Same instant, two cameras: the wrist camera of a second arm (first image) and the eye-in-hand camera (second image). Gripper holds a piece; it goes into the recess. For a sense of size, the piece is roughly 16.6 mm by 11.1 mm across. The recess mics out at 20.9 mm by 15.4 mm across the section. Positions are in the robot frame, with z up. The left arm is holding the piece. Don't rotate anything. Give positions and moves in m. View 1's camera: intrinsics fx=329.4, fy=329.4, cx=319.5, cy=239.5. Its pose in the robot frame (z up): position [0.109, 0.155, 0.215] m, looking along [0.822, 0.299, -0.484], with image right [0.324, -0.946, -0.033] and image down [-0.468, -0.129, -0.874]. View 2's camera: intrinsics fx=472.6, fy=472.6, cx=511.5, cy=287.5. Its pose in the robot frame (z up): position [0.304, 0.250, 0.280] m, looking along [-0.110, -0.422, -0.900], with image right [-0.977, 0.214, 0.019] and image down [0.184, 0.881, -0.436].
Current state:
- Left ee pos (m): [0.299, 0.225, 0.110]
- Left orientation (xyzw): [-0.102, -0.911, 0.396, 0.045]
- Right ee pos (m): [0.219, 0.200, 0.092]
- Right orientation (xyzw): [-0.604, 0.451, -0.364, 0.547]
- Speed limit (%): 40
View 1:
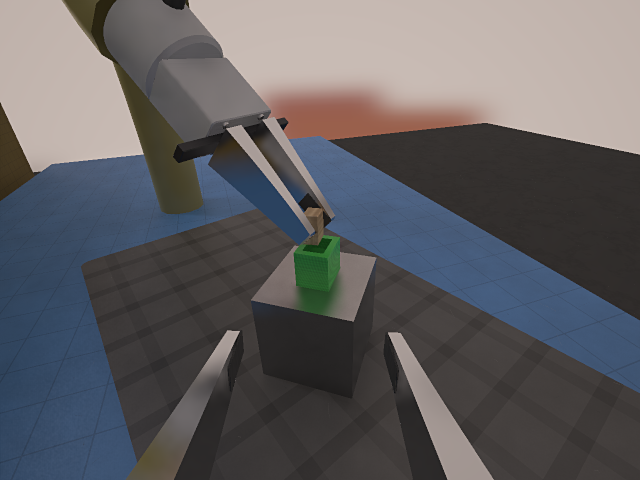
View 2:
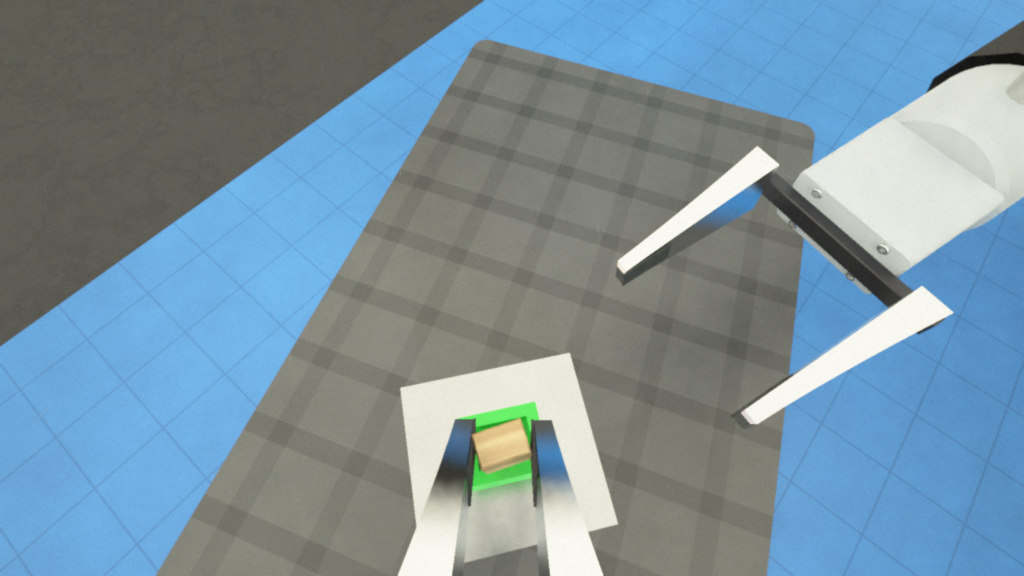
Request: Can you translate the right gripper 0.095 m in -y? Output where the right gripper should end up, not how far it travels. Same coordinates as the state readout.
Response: [0.219, 0.105, 0.092]

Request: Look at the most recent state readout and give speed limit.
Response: 40%
